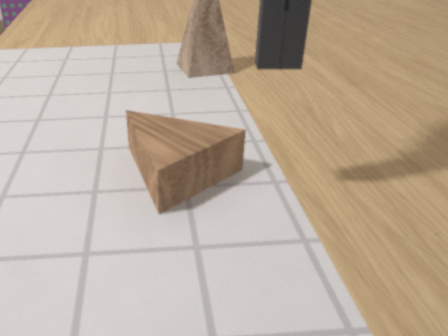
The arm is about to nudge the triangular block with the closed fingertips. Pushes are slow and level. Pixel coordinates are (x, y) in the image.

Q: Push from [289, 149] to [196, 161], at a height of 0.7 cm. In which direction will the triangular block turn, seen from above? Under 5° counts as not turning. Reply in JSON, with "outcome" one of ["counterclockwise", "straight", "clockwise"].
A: {"outcome": "clockwise"}
